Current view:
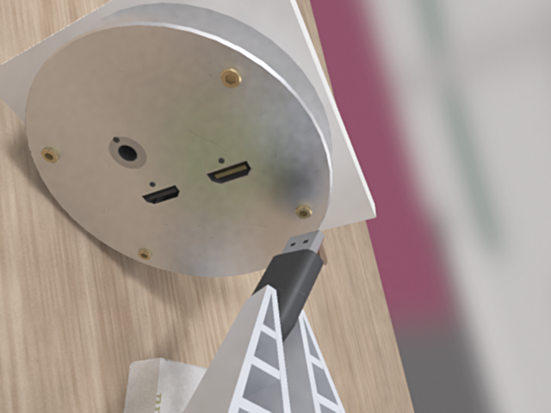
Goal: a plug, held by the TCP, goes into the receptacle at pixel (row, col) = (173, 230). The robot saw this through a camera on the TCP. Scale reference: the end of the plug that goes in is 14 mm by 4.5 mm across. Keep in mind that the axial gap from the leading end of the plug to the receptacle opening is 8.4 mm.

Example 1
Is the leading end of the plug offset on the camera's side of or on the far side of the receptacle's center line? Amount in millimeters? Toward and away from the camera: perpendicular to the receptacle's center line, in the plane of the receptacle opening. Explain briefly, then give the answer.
Tip at (308, 237), receptacle at (230, 173)
Gap along the axis ≈ 8.4 mm
Pushed straight in, it lands at (309, 219)
Its miss has a component of 31.6 px away from the camera
Scale that way ≈ 2.31 px/mm
Offset = 31.6 / 2.31 = 13.7 mm
=> Far side, 13.7 mm
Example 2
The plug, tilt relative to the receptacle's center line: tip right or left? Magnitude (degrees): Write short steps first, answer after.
Tip at (308, 237)
20 mm back along its center line: (282, 288)
If it were straight, that would be at (305, 287)
The difference has a component of 21.5 px left
At about 3.43 px/mm, that's 21.5 / 3.43 = 6.3 mm
Its back end leans asin(6.3 / 20) = 18° that way, so its tip points right
=> Right, 18 degrees
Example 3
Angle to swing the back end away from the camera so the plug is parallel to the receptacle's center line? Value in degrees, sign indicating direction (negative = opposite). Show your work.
If it were straight, the plug would be seen about 46° from end-on
It's seen about 58° from end-on
Its back end leans 58 - 46 = 12° away from the camera, so its tip points towards the camera
=> -12
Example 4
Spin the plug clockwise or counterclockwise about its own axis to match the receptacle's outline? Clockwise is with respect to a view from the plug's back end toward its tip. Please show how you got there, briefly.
Across its tip, its midline runs from (304, 233) to (313, 242)
Matched to the receptacle, that would run from (306, 232) to (311, 242)
So it's rolled about 19° counterclockwise
=> Clockwise
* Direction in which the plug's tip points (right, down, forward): [0.44, -0.71, 0.56]
